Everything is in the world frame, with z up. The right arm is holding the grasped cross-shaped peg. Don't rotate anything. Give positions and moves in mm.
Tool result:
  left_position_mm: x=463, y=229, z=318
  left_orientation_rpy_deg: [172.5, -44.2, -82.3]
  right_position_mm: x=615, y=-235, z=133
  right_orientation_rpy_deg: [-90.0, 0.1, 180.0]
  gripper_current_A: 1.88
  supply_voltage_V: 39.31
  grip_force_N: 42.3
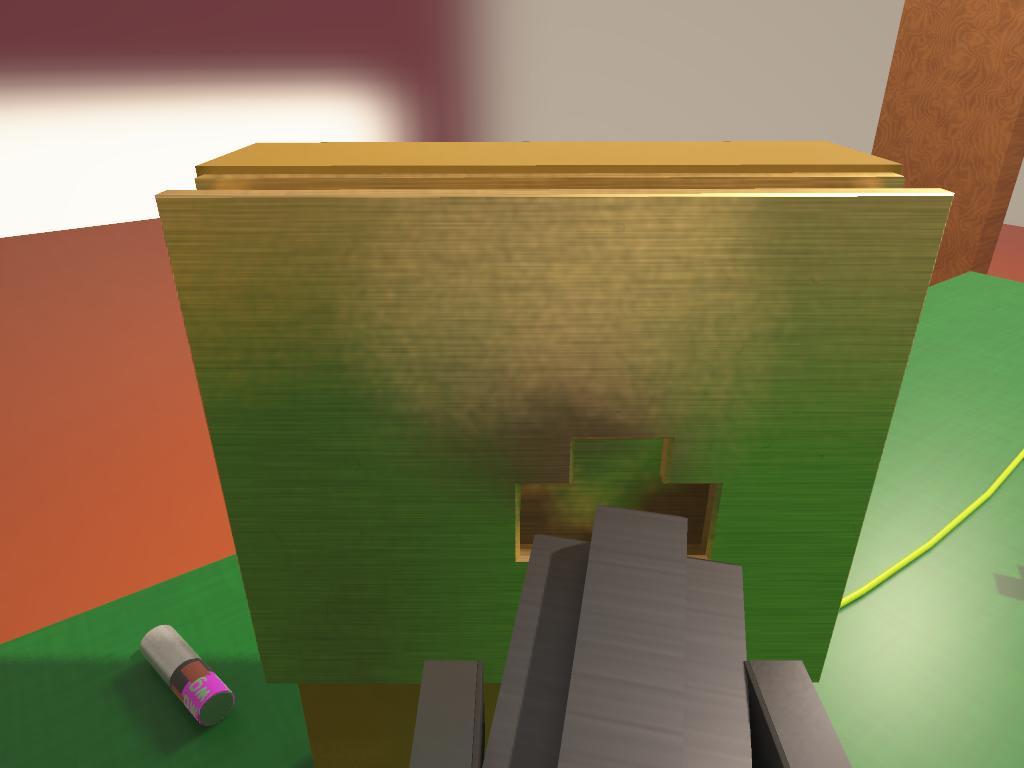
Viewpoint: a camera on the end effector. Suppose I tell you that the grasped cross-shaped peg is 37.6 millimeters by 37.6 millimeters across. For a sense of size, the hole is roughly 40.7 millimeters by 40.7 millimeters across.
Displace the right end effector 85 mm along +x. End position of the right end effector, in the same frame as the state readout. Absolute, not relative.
x=700, y=-235, z=133
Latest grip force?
42.3 N
